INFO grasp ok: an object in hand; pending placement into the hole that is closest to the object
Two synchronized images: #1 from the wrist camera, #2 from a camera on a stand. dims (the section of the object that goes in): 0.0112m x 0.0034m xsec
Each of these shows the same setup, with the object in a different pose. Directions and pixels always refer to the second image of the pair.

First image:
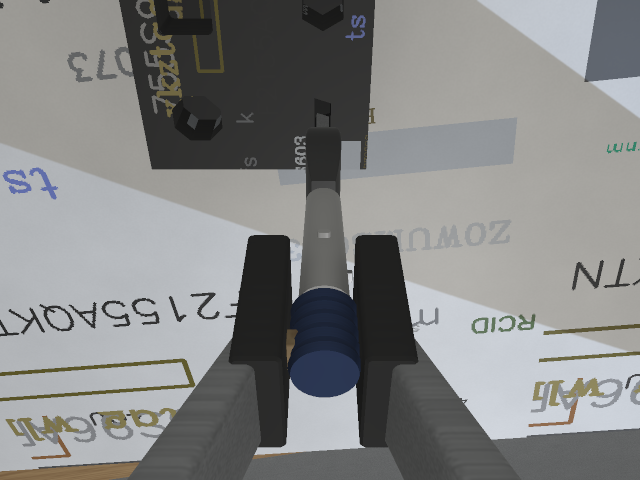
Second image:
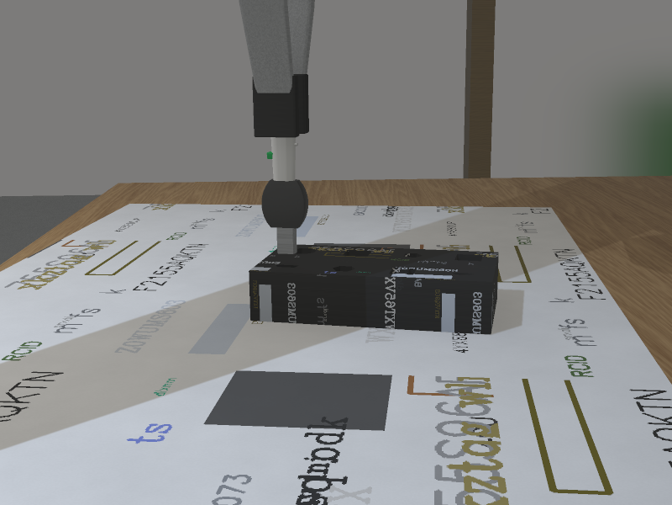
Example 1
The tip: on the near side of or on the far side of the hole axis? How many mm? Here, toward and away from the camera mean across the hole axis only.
0 mm

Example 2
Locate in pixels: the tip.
(286, 253)

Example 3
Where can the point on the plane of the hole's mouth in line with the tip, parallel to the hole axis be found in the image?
(286, 266)

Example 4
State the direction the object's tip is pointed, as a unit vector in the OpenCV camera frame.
[0.01, 0.97, 0.23]

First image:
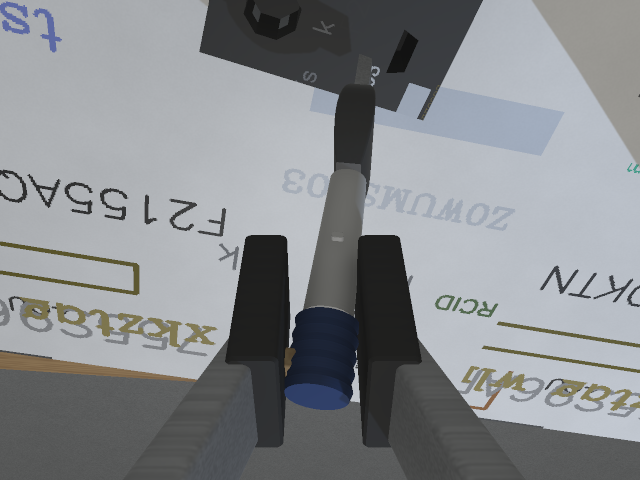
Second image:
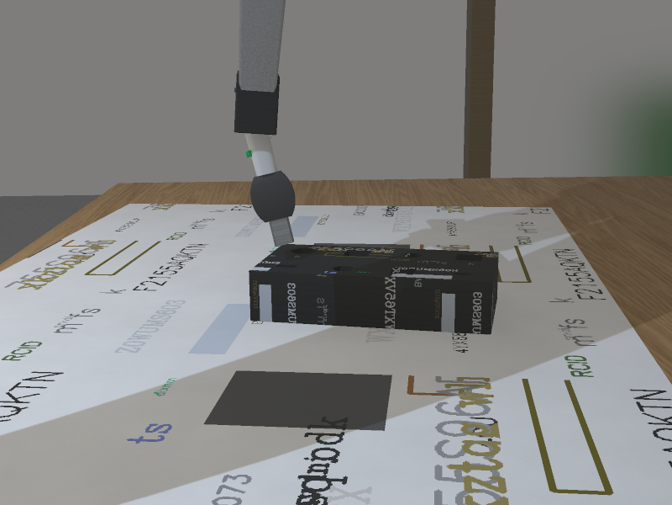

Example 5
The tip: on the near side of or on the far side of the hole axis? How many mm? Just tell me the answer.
Far side, 11 mm

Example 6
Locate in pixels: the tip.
(284, 244)

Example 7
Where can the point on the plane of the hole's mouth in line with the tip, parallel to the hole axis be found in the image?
(285, 261)

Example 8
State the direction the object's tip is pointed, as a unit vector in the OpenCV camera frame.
[0.23, 0.96, 0.14]

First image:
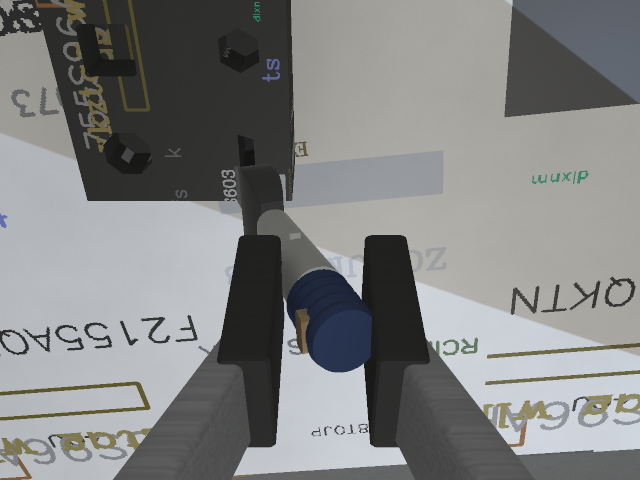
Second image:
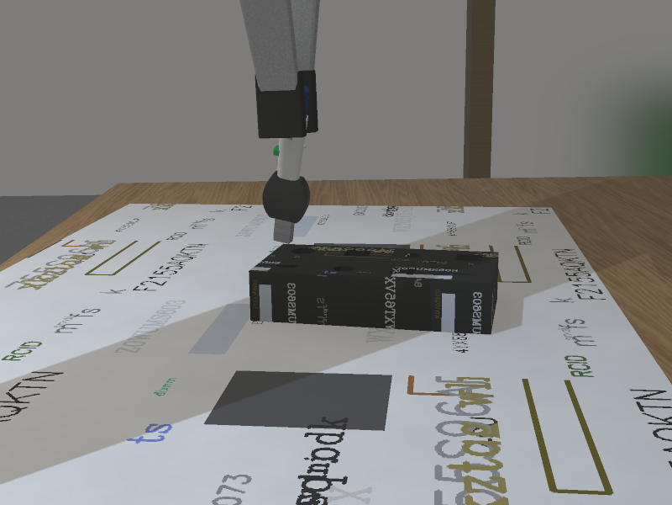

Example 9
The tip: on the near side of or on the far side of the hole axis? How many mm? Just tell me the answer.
Far side, 1 mm

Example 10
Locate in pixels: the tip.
(282, 240)

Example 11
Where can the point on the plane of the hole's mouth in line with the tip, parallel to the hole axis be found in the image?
(282, 265)

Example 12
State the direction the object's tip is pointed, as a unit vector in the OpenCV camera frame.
[-0.12, 0.83, 0.55]

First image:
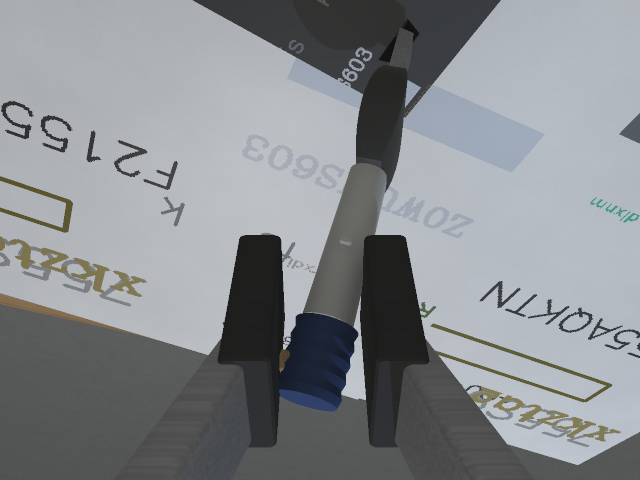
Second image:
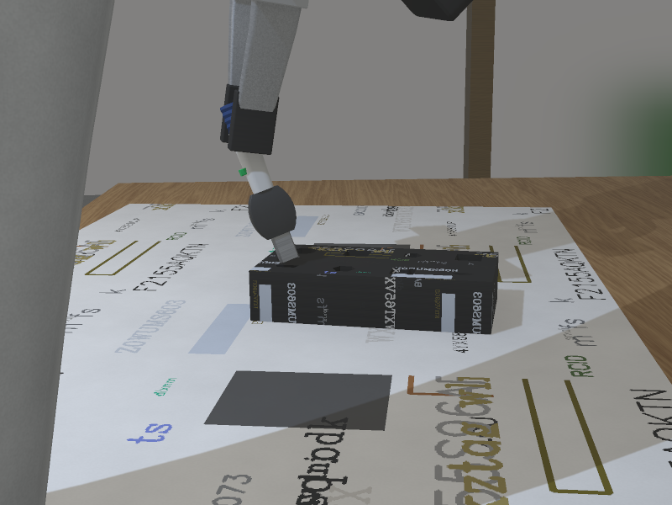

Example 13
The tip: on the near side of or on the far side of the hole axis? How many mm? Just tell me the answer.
Near side, 1 mm

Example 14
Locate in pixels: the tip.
(290, 259)

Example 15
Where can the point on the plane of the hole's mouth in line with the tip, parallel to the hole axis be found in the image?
(290, 266)

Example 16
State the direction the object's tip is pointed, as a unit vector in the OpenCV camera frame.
[0.35, 0.93, 0.13]

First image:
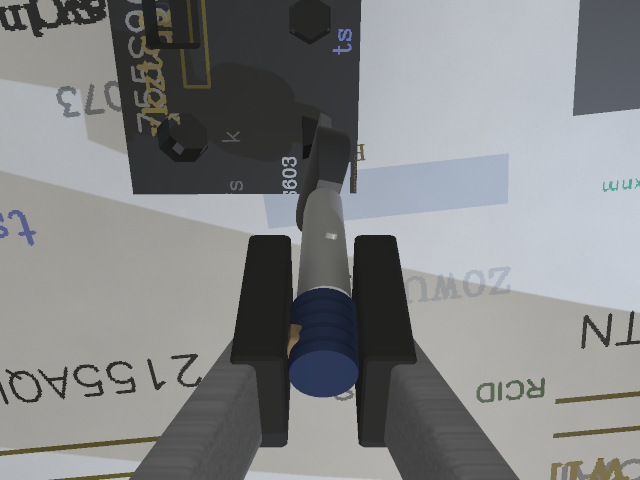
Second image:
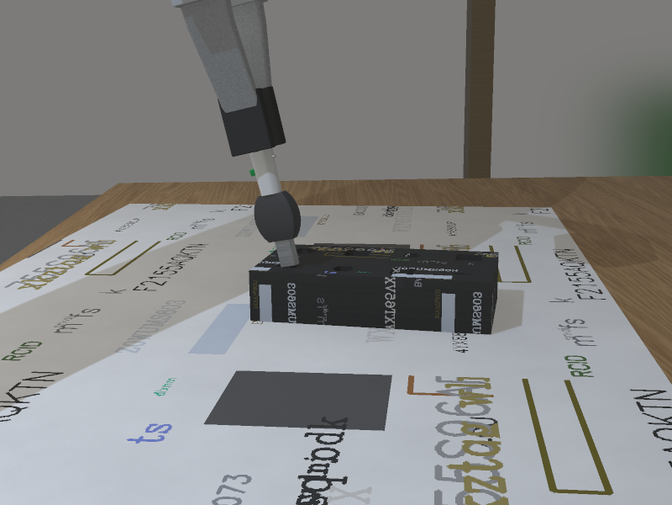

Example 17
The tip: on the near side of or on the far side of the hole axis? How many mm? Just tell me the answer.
Near side, 4 mm

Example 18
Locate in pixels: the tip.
(289, 265)

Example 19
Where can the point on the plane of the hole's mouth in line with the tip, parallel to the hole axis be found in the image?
(289, 267)

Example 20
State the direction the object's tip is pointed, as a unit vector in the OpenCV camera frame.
[0.23, 0.96, 0.17]

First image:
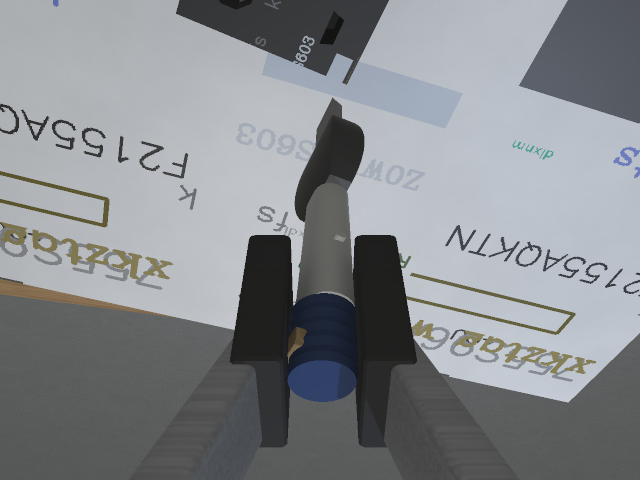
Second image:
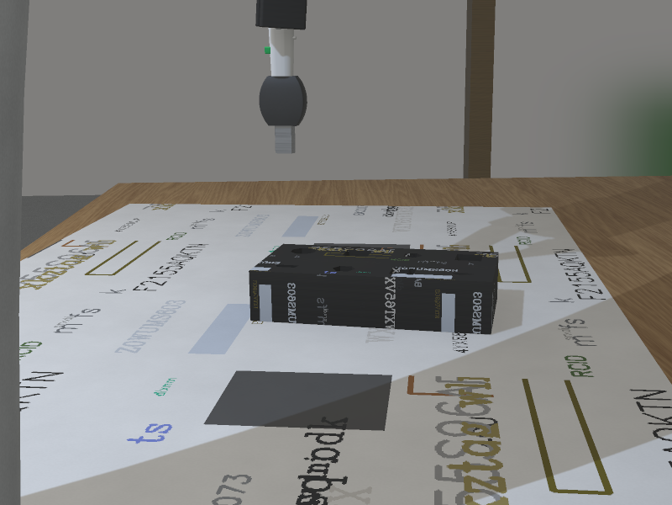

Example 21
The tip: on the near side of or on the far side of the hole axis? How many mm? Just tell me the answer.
0 mm

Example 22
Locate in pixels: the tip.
(284, 153)

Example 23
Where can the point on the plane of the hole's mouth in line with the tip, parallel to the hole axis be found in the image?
(287, 266)

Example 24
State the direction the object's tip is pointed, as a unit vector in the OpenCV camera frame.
[0.01, 0.97, 0.23]
